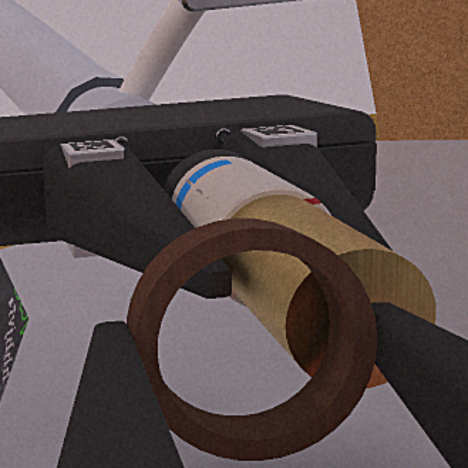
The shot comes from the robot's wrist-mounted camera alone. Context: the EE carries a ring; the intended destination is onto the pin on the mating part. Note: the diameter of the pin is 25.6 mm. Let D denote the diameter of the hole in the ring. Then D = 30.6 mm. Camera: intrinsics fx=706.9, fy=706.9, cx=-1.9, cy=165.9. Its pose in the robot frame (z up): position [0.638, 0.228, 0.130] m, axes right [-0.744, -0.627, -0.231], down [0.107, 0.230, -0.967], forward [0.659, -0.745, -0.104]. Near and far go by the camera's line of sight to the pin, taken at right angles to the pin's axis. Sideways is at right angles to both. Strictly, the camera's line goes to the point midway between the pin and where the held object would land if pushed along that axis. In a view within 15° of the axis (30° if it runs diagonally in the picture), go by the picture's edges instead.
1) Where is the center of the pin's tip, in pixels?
[360, 321]
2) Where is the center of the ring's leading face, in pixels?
[238, 328]
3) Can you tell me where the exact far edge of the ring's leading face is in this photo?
[314, 403]
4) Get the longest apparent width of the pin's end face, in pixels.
155 px
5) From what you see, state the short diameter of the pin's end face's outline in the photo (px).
135 px
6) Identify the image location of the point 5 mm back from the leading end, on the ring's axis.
[248, 339]
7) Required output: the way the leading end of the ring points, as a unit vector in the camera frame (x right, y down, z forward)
[0.00, -0.11, 0.99]
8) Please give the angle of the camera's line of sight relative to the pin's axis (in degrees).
35°
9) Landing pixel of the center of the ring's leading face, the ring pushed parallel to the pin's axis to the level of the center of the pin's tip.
[234, 324]
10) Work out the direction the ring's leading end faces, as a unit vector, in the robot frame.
[0.64, -0.77, 0.01]
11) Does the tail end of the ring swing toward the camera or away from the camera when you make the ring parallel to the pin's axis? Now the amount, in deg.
away, 4°
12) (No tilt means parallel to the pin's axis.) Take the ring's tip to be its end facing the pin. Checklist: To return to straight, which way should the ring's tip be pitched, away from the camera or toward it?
The tip should be pitched 4° toward the camera.
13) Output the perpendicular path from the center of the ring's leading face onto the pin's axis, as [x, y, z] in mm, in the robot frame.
[-16.0, -13.6, -4.5]
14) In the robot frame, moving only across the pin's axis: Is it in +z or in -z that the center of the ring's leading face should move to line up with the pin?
-z
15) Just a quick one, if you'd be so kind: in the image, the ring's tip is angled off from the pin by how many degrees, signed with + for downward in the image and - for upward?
+3°
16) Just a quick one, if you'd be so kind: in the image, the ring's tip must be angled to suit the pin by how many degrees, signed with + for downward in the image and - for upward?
-3°
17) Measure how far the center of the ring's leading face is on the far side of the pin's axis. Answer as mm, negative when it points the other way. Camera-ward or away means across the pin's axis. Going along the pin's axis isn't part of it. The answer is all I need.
-15.0
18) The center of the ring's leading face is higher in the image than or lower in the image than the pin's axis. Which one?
lower
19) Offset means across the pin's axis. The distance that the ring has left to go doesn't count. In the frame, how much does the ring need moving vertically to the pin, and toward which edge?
15.3 mm, toward the top edge
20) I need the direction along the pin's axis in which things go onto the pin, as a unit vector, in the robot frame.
[0.63, -0.77, 0.09]
